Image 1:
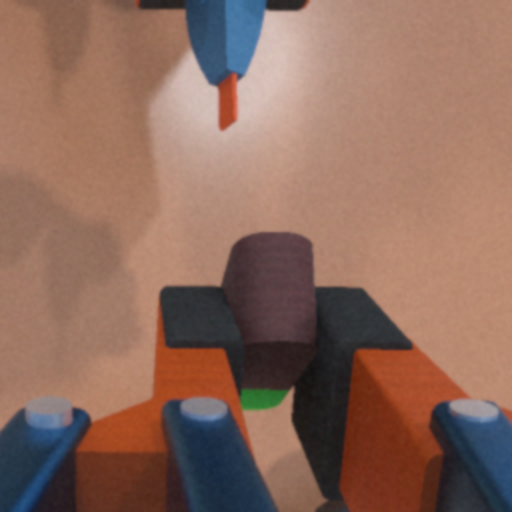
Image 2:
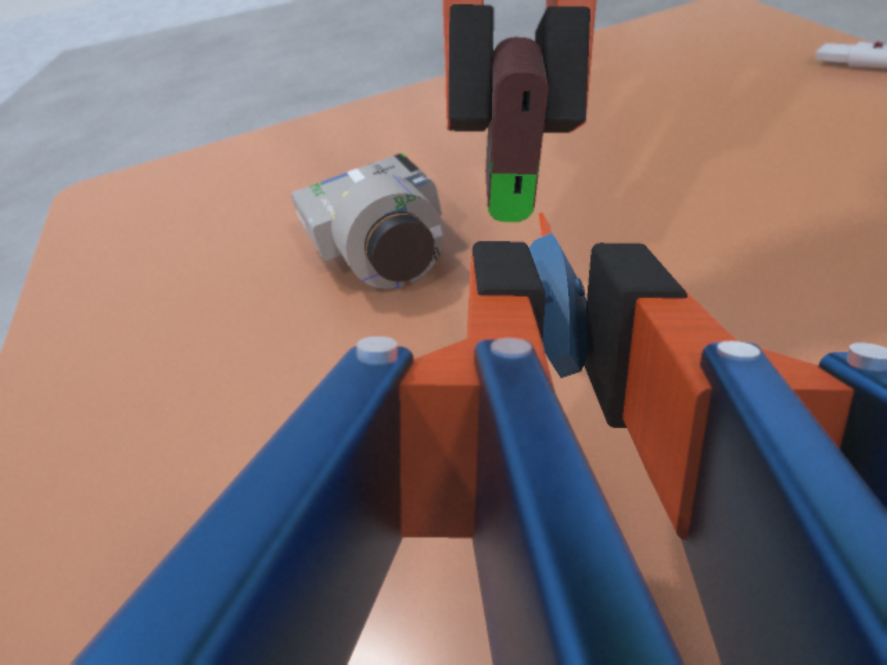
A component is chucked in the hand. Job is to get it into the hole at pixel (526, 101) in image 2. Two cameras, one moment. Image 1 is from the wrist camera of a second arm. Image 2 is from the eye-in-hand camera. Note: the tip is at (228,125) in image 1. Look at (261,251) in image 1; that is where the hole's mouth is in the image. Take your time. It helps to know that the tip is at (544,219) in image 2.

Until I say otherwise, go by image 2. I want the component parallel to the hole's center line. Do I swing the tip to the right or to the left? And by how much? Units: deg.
0.0°
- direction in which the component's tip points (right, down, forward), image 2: [0.00, -0.71, 0.70]
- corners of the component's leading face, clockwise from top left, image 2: (538,213), (542,211), (550,226), (546,227)
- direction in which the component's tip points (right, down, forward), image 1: [0.00, 0.97, -0.25]
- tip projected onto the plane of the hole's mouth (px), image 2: (534,147)
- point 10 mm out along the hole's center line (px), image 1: (259,188)

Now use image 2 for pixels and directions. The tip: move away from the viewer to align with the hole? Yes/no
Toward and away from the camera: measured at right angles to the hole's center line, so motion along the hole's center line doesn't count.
no

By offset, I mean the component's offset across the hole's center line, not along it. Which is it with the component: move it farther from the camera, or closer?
Move it closer to the camera, 12 mm.
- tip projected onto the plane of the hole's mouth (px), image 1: (232,279)

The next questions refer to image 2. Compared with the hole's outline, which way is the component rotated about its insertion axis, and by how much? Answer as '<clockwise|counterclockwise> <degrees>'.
counterclockwise 29.2

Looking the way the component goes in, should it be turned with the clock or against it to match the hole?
With it
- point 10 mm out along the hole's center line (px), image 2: (529,125)
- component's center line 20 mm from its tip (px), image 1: (225,20)
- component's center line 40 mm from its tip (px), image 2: (564,363)

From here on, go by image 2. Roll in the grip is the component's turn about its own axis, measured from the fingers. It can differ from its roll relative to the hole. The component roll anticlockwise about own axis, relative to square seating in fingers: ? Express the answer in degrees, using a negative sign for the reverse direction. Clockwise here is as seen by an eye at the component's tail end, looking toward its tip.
+29.2
